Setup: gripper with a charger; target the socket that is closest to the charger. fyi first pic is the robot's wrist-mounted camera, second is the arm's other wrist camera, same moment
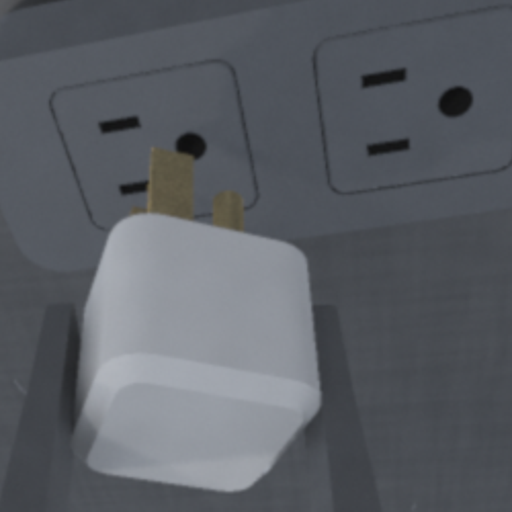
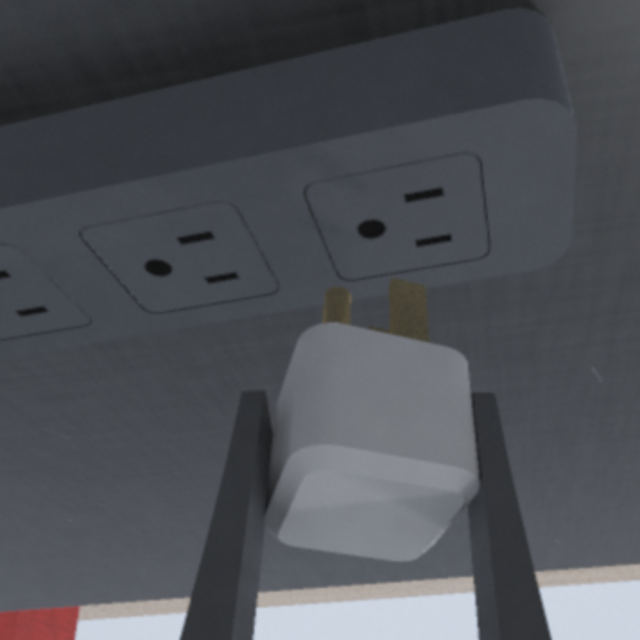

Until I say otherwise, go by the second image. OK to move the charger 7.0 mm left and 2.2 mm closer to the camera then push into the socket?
Not yet. That move goes the wrong way. Swing the charger's back end 10.3 degrees farther from the camera, pivoting on its tip. Turn it 29.9 degrees counterclockwise, as seen from its back end. Move the charger 7.0 mm right and 2.2 mm closer to the camera. Then guide it straight in.
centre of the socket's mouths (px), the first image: [157, 152]
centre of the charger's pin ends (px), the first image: [192, 191]
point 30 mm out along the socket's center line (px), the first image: [140, 258]
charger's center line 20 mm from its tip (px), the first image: [191, 288]
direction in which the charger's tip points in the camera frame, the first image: [0.01, -0.80, 0.60]
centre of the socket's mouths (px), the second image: [402, 223]
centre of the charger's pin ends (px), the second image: [369, 301]
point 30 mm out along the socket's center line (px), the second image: [412, 359]
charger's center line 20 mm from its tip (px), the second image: [368, 386]
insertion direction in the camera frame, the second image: [-0.03, -0.89, 0.45]
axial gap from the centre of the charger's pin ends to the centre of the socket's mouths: 15.8 mm
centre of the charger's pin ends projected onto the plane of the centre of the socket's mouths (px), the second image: [365, 234]
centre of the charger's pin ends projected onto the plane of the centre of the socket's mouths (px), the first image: [197, 140]
